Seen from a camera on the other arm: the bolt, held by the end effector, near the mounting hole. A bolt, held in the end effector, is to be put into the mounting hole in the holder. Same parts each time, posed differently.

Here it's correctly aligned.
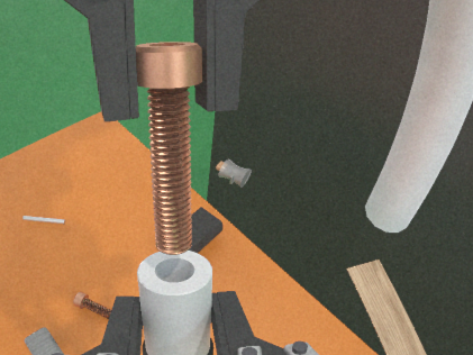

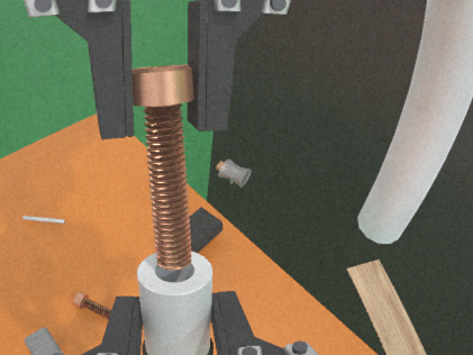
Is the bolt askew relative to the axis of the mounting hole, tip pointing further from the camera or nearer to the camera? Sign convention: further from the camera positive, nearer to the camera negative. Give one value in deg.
-6.8

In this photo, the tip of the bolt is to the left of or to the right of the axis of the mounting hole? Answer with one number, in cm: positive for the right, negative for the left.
0.00

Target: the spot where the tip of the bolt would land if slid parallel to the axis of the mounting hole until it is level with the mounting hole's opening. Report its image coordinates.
(174, 270)
